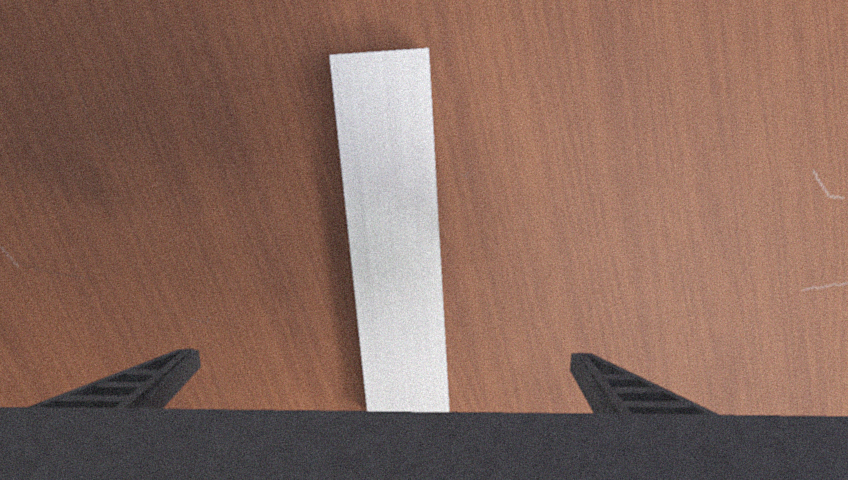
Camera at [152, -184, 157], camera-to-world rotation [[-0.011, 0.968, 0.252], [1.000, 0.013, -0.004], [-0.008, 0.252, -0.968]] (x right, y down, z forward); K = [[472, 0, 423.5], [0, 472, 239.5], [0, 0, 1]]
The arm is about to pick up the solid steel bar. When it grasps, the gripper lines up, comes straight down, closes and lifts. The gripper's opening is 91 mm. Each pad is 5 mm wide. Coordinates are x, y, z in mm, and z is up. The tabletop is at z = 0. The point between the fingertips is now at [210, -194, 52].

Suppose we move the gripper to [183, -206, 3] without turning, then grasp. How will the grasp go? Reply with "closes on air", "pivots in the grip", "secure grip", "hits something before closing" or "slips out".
secure grip

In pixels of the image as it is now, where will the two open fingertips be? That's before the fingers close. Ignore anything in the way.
[225, 210] and [497, 212]

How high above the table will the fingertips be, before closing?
3 mm

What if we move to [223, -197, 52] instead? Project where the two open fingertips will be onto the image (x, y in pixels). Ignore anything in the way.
[193, 403] and [553, 407]

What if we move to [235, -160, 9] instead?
[362, 362] and [625, 365]
